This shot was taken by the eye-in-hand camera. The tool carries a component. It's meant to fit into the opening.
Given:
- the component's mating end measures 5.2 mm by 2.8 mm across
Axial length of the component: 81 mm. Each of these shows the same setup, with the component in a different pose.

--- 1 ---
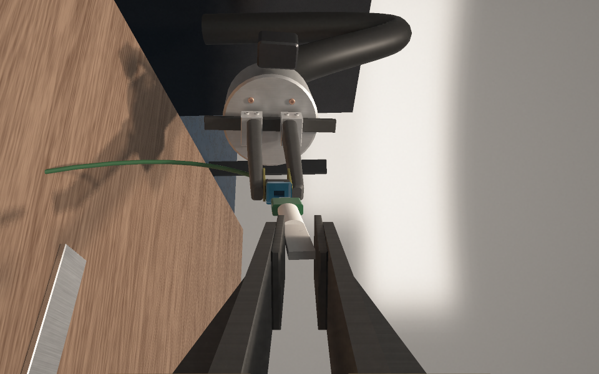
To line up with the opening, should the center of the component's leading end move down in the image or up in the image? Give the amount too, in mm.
down, 1 mm

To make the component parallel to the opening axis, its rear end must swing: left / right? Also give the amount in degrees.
0°

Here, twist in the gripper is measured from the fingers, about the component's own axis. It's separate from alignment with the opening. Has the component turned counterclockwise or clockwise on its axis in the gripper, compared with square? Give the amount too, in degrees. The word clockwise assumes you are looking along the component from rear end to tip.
0°

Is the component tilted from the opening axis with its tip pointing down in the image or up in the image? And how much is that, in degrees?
up, 4°
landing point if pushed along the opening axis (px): (281, 192)
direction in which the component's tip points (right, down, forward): [-0.10, -0.18, 0.98]

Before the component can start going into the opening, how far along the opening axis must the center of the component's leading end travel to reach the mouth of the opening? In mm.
Unclear from nearly end-on: roughly 10 to 35 mm. A side view would settle it.

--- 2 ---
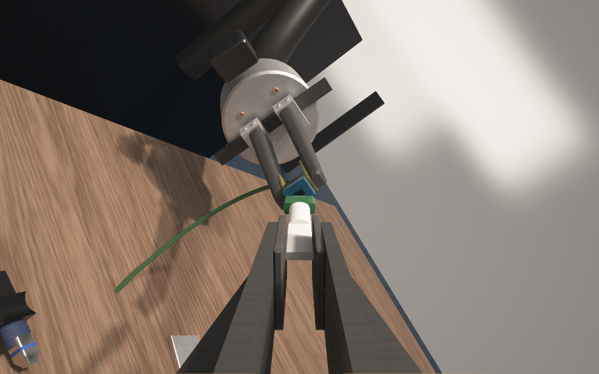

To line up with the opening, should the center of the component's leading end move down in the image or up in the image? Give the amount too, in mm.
down, 1 mm

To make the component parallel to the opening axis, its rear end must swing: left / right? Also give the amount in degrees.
left, 1°

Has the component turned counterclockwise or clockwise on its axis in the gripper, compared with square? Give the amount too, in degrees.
0°

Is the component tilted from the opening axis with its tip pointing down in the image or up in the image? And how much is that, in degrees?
up, 1°
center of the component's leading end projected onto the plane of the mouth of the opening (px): (299, 191)
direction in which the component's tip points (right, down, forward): [0.00, -0.19, 0.98]

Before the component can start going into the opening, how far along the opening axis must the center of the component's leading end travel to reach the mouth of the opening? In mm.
Unclear from nearly end-on: roughly 1 to 25 mm. A side view would settle it.

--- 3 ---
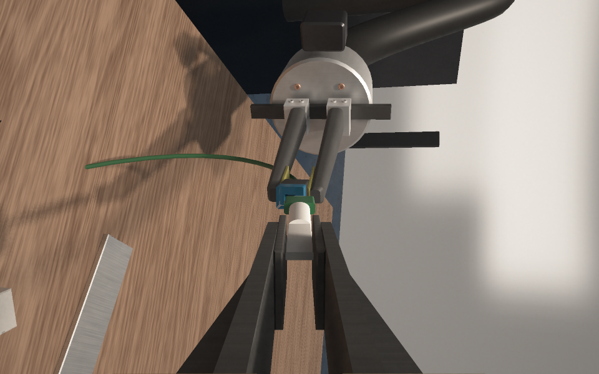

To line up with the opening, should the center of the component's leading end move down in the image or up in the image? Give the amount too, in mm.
down, 2 mm

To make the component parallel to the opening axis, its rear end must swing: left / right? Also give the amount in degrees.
left, 9°

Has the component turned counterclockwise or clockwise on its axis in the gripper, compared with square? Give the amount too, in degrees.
0°

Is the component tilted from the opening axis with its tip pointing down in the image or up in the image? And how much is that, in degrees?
0°
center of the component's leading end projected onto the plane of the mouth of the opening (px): (301, 195)
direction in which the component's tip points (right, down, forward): [0.00, -0.19, 0.98]
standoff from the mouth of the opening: 7 mm

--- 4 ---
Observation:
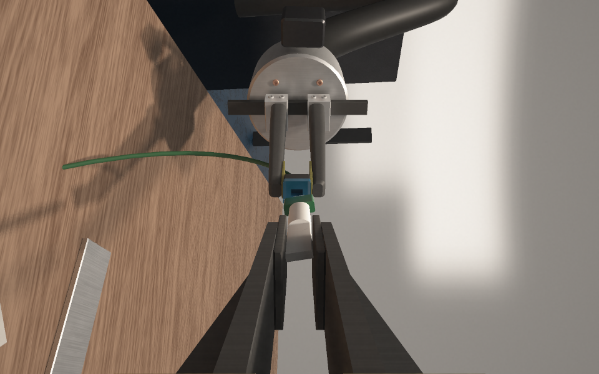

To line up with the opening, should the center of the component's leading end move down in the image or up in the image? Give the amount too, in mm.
up, 1 mm

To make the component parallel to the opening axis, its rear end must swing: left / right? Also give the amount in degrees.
0°

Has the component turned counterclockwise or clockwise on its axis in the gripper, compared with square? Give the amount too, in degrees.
counterclockwise, 9°

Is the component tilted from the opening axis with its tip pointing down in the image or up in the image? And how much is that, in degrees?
0°
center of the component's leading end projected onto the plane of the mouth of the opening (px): (299, 193)
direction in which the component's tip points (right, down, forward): [0.00, -0.19, 0.98]

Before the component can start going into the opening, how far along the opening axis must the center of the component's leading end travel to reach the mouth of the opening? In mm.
Unclear from nearly end-on: roughly 0 to 17 mm. A side view would settle it.

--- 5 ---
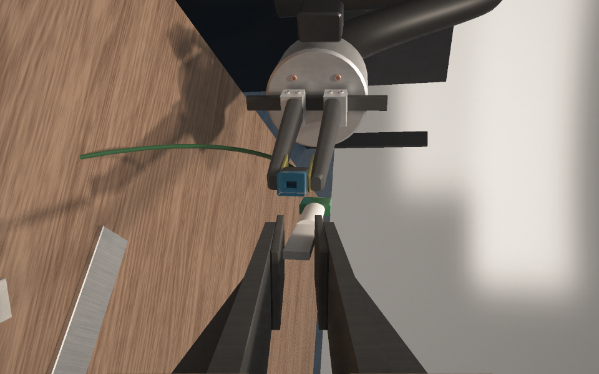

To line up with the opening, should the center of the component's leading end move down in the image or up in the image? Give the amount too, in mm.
up, 6 mm

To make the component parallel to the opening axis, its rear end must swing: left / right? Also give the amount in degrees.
0°

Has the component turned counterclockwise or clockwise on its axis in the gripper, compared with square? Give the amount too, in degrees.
0°

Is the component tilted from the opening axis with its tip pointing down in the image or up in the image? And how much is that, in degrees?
0°
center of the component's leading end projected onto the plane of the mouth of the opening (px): (319, 196)
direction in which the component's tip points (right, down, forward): [0.13, -0.18, 0.97]

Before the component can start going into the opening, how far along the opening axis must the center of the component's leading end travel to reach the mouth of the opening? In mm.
Unclear from nearly end-on: roughly 0 to 13 mm. A side view would settle it.

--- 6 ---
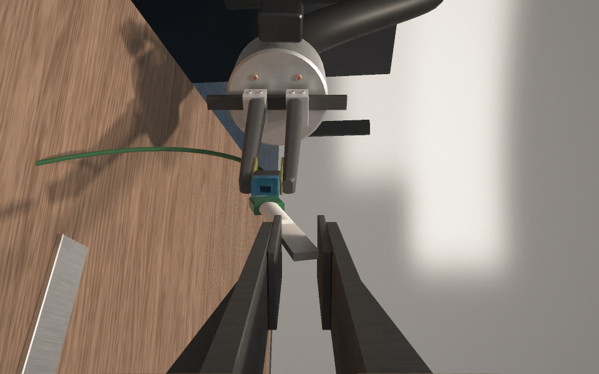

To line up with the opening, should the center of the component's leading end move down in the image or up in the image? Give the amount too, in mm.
up, 1 mm

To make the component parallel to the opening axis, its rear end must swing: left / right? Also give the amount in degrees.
left, 15°

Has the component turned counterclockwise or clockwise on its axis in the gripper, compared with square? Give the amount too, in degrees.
0°

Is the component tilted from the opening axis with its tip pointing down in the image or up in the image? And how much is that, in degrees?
down, 1°
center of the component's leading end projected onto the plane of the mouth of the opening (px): (263, 191)
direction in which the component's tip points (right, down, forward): [-0.26, -0.20, 0.95]

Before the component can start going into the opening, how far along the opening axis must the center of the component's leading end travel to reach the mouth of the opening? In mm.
Unclear from nearly end-on: roughly 0 to 20 mm. A side view would settle it.

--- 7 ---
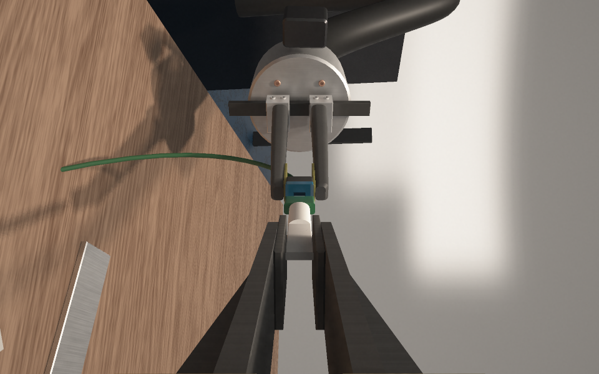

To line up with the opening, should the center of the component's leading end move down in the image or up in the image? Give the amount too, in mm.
0 mm

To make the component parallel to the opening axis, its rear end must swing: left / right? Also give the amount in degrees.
0°

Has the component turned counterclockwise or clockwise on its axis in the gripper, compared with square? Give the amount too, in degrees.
0°

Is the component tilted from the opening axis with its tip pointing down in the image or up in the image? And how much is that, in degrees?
0°
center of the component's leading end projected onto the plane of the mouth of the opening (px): (299, 195)
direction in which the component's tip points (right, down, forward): [0.00, -0.19, 0.98]

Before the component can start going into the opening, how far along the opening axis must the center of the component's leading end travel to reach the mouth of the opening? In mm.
Unclear from nearly end-on: roughly 0 to 12 mm. A side view would settle it.

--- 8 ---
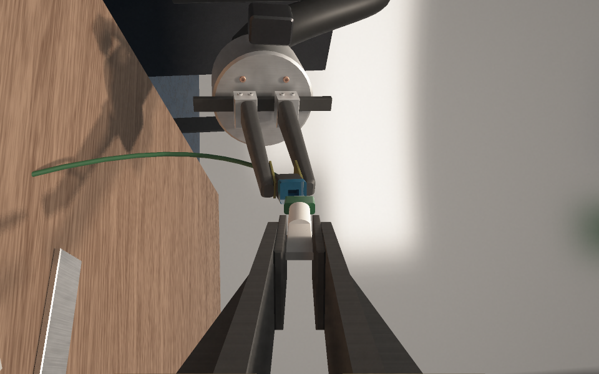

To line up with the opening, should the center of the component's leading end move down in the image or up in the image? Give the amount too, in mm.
down, 2 mm

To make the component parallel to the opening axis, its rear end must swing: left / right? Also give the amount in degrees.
right, 11°

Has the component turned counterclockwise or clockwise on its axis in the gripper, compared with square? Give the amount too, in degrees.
0°

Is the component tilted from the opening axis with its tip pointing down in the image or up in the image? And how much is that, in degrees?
down, 2°
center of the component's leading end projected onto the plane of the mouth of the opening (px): (293, 189)
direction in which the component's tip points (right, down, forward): [0.00, -0.19, 0.98]
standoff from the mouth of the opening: 18 mm
